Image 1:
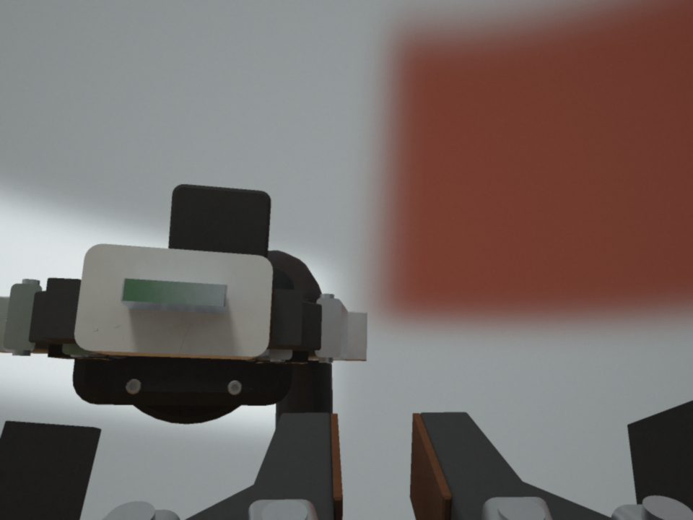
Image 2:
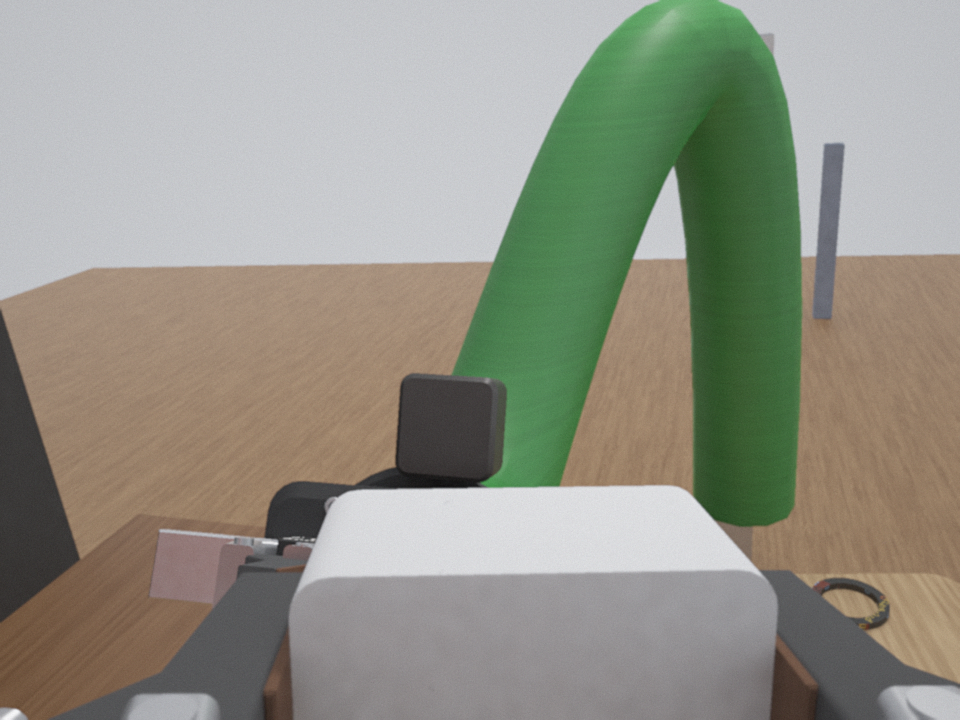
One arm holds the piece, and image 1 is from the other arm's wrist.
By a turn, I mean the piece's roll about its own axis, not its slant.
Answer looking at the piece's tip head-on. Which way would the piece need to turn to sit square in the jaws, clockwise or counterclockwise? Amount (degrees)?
Counterclockwise, 1 deg
